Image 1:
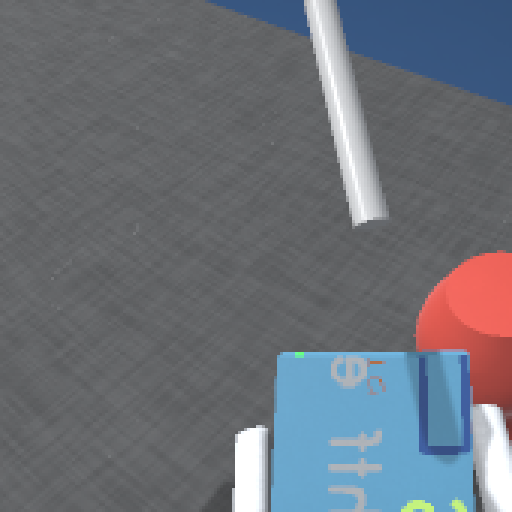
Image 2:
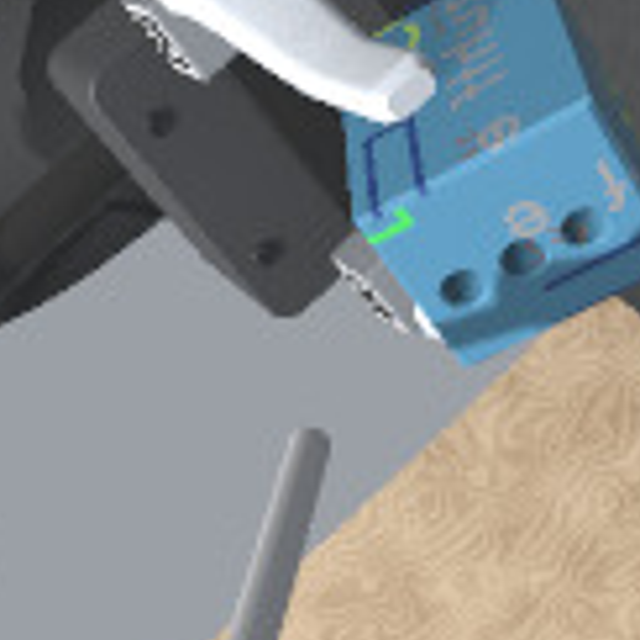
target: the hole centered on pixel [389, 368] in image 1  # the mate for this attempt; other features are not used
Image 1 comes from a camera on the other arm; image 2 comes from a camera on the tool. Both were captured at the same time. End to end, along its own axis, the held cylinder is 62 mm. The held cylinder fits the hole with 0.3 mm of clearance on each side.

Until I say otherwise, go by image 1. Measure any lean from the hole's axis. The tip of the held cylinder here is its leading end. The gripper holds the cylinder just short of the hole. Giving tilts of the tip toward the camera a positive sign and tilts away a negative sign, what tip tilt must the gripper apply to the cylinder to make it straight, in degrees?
+5°
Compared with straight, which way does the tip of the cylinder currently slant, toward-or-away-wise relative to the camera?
Away from the camera
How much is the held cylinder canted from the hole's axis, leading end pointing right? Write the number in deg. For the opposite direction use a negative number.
13
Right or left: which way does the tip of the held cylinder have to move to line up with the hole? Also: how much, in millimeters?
3 mm right
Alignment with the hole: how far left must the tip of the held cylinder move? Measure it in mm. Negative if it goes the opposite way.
-3
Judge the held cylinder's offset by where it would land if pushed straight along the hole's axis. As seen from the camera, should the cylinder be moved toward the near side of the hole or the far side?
far
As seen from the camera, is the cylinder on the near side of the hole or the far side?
near
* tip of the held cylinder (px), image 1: (372, 224)
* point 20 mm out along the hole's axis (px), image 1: (389, 267)
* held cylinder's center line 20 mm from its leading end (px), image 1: (345, 108)
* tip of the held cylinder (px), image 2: (310, 443)
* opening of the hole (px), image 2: (524, 259)
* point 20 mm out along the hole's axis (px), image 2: (548, 359)
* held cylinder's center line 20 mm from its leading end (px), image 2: (281, 543)
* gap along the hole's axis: 16 mm
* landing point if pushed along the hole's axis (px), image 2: (308, 360)
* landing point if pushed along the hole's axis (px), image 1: (371, 327)
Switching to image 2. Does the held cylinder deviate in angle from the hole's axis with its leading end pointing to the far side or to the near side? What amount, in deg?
10° to the far side
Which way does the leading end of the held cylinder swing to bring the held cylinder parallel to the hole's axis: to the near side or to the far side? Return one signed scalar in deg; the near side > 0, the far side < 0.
10
